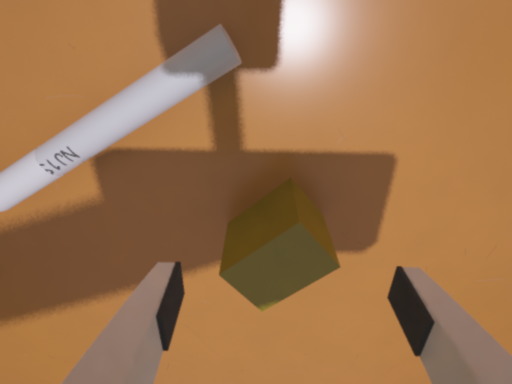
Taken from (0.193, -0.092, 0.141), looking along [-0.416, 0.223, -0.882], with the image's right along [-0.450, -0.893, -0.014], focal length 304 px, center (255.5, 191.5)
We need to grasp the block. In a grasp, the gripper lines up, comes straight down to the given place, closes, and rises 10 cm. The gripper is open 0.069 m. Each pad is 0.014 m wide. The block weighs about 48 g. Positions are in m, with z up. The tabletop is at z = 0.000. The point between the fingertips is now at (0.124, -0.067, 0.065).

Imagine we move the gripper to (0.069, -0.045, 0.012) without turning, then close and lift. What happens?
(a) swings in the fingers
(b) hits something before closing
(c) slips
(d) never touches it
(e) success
d
